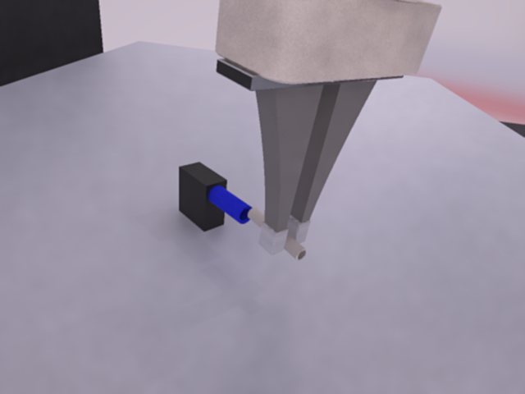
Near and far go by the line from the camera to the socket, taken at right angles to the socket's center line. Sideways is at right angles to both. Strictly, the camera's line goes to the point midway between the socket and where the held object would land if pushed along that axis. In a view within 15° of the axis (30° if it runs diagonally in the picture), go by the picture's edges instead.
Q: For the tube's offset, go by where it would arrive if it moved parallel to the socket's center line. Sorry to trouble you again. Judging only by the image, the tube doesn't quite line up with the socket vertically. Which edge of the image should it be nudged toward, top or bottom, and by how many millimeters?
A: Bottom, 4.1 mm
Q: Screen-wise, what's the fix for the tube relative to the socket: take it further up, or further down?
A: Take it further down on the screen.
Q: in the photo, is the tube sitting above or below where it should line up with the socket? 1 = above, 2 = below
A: 1
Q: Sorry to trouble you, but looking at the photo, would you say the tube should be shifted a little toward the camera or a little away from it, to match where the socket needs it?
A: away
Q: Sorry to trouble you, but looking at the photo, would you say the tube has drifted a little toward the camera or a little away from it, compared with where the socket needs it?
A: toward
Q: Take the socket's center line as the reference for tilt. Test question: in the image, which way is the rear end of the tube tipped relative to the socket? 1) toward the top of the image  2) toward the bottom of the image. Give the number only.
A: 2
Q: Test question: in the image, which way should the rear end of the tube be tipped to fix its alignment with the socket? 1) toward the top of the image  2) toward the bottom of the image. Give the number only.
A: 1
